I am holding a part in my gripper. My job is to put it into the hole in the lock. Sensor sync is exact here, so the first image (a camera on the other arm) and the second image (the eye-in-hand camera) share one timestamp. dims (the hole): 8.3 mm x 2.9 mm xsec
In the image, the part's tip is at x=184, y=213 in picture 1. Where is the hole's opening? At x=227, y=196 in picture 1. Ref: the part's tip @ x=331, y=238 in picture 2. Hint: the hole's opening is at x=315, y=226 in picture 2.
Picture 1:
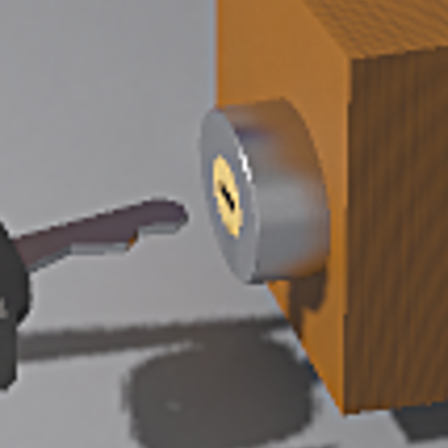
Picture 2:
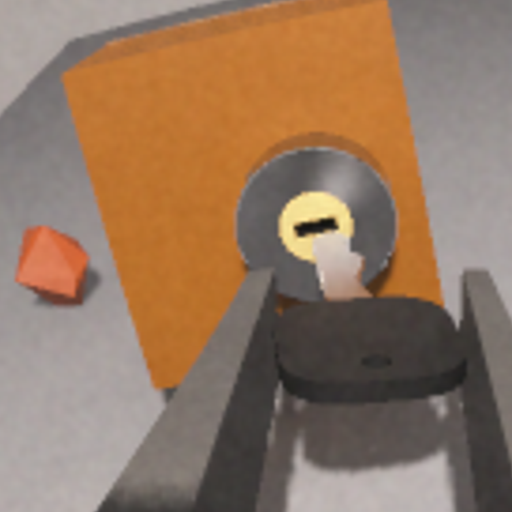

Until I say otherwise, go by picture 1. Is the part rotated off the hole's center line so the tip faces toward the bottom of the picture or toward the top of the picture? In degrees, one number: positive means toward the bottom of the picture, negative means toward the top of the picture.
-7

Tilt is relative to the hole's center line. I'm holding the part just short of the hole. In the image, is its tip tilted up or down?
Up

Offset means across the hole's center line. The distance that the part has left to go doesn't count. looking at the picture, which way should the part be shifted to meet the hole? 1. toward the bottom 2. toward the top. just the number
2

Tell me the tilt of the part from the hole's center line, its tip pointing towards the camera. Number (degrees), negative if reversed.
-3

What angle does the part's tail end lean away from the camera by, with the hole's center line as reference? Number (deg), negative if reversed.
-3

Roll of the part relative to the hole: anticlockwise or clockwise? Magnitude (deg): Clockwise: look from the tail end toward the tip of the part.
Clockwise, 11 degrees

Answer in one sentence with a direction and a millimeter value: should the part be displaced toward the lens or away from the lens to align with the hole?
It should be displaced 2.5 mm away from the lens.

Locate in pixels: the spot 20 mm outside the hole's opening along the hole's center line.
x=115, y=212

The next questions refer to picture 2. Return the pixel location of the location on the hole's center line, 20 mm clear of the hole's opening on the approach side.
x=313, y=263

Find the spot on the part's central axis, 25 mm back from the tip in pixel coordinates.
x=350, y=293

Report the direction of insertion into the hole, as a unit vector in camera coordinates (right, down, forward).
[-0.05, -0.41, 0.91]

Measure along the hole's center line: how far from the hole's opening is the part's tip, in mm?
8.6 mm

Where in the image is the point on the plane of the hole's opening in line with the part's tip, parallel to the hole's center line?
x=331, y=223

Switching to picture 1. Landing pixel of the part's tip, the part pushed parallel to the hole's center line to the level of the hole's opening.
x=233, y=206
